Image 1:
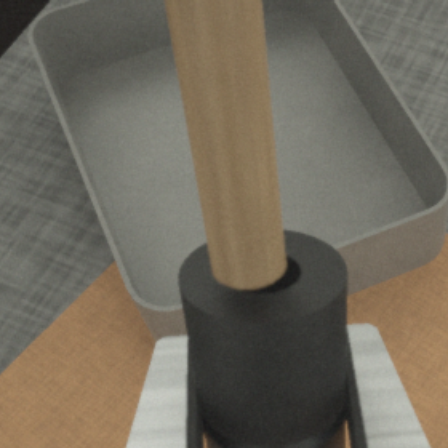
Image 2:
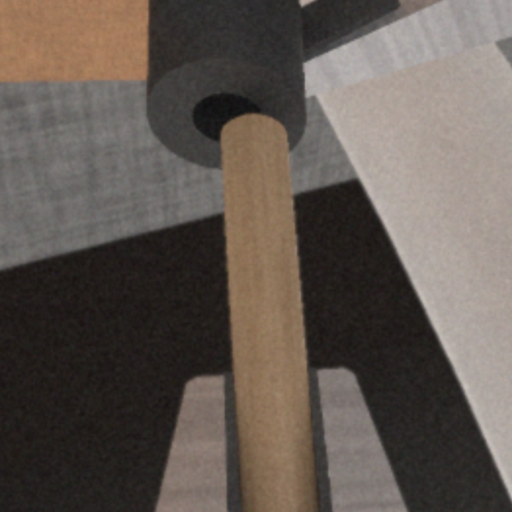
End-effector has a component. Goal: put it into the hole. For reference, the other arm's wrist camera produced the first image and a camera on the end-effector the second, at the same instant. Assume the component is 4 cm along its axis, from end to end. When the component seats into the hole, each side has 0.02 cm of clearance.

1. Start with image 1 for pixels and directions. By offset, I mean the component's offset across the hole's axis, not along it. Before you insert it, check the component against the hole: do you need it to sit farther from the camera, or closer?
Farther
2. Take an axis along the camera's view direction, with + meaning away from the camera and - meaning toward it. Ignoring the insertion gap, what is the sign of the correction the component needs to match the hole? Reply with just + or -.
+
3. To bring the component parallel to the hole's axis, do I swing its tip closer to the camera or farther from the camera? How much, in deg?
1 deg closer
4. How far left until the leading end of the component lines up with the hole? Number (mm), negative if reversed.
-1
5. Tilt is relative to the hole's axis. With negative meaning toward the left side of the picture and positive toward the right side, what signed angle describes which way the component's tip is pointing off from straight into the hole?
+2°
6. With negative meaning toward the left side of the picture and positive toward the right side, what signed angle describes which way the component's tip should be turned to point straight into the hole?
-2°
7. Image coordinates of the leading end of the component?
(250, 272)
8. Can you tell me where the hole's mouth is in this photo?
(263, 272)
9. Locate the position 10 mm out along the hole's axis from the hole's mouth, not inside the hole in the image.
(255, 164)
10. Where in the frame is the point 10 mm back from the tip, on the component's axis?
(235, 161)
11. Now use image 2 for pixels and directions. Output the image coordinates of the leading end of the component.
(253, 132)
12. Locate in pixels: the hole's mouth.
(227, 118)
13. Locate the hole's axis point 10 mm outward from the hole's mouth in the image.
(229, 208)
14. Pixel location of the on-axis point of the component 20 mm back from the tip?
(267, 322)
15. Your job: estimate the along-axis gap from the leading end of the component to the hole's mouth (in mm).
1
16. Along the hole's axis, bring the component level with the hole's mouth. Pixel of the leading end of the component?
(253, 120)
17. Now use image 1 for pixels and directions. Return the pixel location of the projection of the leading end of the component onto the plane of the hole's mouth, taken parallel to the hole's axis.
(251, 286)
